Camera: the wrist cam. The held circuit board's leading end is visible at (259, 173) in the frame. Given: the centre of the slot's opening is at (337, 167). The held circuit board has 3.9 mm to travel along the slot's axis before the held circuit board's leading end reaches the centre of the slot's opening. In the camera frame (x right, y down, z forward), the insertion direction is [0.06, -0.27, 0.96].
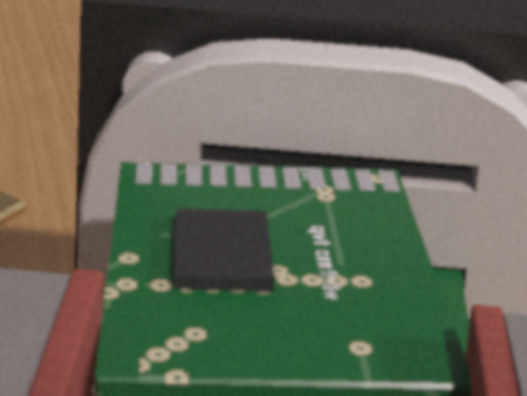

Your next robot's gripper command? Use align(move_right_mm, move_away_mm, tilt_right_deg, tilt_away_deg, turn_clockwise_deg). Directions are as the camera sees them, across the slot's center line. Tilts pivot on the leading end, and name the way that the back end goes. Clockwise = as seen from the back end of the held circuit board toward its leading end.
align(6.5, 0.9, -7, 3, 0)
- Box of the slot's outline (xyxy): [198, 142, 479, 192]
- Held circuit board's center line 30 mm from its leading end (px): (286, 394)
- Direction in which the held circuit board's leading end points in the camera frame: [-0.06, -0.22, 0.97]
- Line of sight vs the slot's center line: 28°
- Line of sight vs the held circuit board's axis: 26°
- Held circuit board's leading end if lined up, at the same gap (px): (337, 189)
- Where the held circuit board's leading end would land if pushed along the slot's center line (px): (262, 152)
